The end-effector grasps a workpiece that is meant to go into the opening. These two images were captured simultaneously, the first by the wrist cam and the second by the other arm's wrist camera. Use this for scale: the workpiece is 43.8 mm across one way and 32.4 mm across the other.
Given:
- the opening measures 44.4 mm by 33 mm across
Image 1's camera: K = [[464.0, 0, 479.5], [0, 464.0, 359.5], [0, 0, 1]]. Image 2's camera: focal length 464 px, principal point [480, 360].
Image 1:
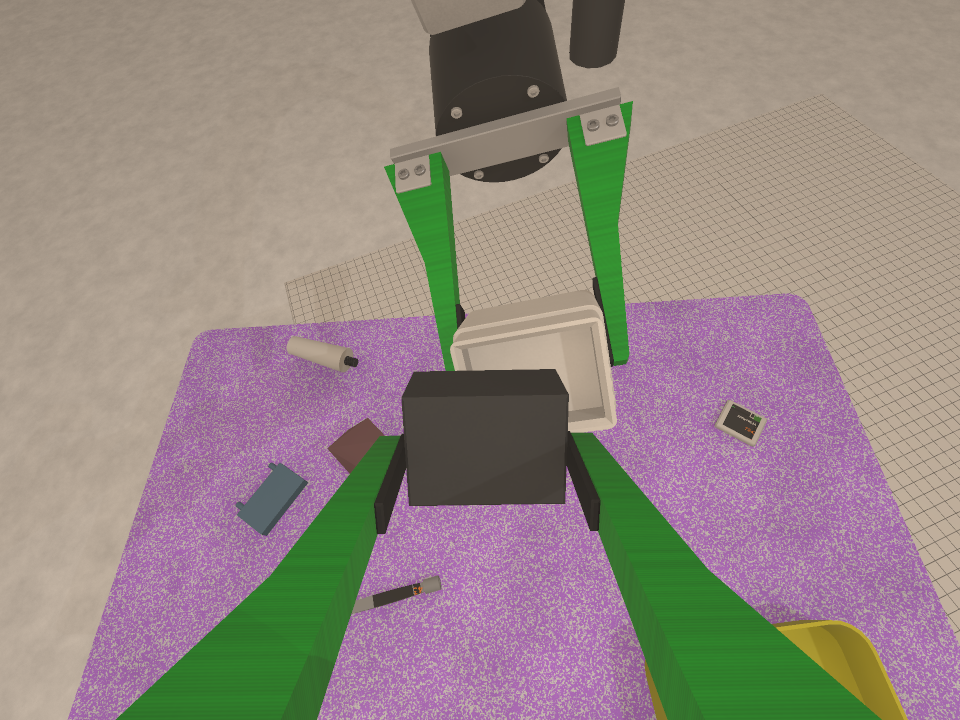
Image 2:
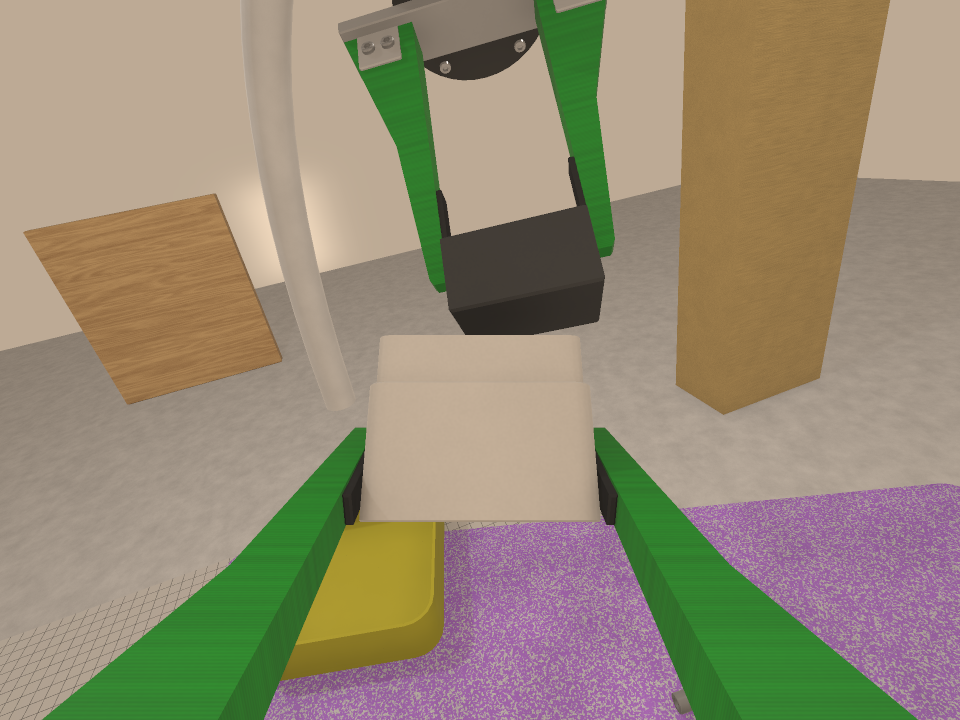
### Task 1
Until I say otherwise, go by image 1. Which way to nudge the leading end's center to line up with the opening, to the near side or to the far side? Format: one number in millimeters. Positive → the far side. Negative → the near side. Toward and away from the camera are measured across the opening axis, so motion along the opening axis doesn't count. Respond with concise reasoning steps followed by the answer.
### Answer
Image 1: leading end at [485, 417], opening at [533, 385]
Image 2: leading end at [530, 317], opening at [479, 361]
Let g be the gap along the axis, d the offset away from image 1's camera, and s the offset to the right in image 1
s ≈ -13.6 mm
In image 1 it looks 11.5 mm out along the axis: 0.36 g + 0.93 d + 0.11 s = 11.5
In image 2 it looks 13.4 mm out along the axis: 0.94 g - 0.31 d - 0.12 s = 13.4
Solving: g = 15.2 mm, d = 8.1 mm
Answer: -8.1
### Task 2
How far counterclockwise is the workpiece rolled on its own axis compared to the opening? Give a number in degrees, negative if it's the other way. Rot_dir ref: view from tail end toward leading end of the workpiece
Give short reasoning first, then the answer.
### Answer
Across its leading end, its midline runs from [419, 419] to [551, 416]
Matched to the opening, that would run from [421, 430] to [550, 404]
So it's rolled about 11° clockwise
Answer: -11
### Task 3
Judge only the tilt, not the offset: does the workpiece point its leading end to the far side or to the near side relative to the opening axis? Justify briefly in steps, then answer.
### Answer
If it were straight, the workpiece would be seen about 26° from end-on
It's seen about 23° from end-on
Its tail end leans 26 - 23 = 3° to the near side, so its leading end points to the far side
Answer: Far side
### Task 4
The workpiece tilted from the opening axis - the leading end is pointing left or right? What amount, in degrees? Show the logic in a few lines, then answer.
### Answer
Leading end at [485, 417]
20 mm back along its center line: [485, 445]
If it were straight, that would be at [476, 448]
The difference has a component of 8.8 px right
At about 3.58 px/mm, that's 8.8 / 3.58 = 2.5 mm
Its tail end leans asin(2.5 / 20) = 7° that way, so its leading end points left
Answer: 7° left
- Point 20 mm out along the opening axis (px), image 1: [531, 409]
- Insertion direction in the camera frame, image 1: [0.14, -0.31, 0.94]
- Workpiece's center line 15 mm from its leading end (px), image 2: [522, 274]
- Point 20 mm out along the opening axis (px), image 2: [479, 299]
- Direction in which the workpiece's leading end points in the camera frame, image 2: [0.14, 0.94, -0.31]
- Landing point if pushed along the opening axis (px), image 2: [532, 364]
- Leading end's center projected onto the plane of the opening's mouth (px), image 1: [490, 399]
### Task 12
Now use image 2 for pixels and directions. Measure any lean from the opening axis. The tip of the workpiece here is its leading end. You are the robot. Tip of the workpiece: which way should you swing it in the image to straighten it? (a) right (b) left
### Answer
b
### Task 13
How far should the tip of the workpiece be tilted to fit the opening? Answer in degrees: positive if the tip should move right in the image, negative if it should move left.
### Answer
-8°
